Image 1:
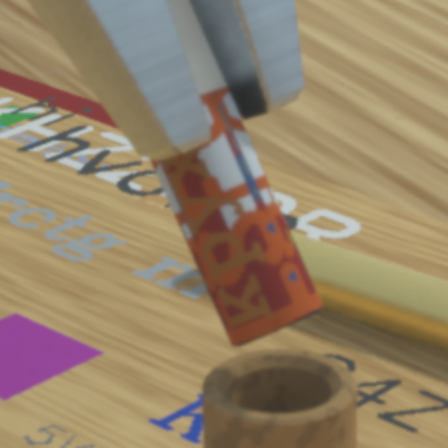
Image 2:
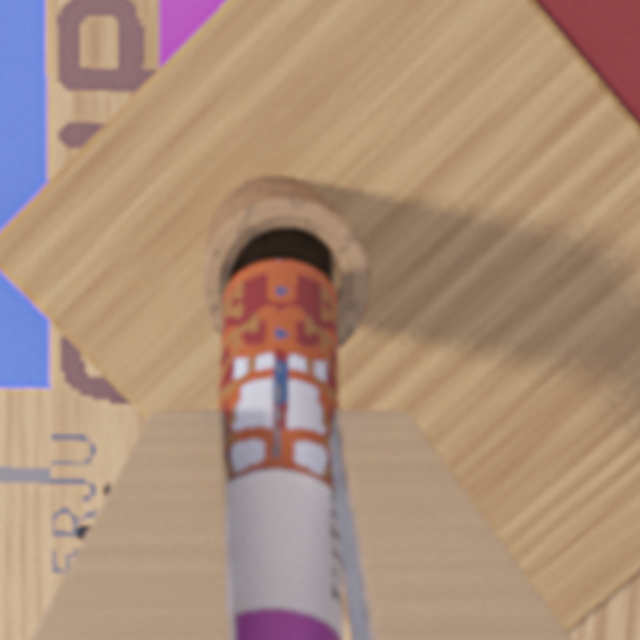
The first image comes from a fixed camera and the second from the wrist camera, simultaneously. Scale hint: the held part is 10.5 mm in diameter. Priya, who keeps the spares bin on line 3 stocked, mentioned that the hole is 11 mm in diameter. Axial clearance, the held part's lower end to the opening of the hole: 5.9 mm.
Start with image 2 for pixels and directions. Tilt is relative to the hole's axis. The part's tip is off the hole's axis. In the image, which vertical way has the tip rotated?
Up

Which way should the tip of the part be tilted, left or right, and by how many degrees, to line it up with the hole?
Left, 2.0 degrees

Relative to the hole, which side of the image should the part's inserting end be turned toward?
Left

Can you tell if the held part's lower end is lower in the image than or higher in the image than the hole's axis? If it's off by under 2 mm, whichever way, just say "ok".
ok

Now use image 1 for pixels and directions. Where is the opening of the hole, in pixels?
(279, 383)

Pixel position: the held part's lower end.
(278, 329)

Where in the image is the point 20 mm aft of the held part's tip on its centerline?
(201, 154)

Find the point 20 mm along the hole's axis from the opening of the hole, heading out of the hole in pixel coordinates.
(278, 209)

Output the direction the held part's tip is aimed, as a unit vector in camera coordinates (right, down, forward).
[0.40, 0.92, 0.00]

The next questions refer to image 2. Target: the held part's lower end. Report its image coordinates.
(280, 301)

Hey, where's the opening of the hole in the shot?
(286, 285)

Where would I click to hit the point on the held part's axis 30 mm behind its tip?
(275, 557)

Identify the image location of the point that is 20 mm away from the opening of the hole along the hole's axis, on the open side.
(295, 316)

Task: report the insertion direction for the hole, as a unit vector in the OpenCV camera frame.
[0.00, -0.29, 0.96]

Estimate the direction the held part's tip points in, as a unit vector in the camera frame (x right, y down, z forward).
[0.04, -0.77, 0.63]

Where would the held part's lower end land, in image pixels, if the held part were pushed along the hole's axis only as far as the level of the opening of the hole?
(278, 293)

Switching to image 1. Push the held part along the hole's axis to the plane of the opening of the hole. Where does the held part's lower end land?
(279, 378)
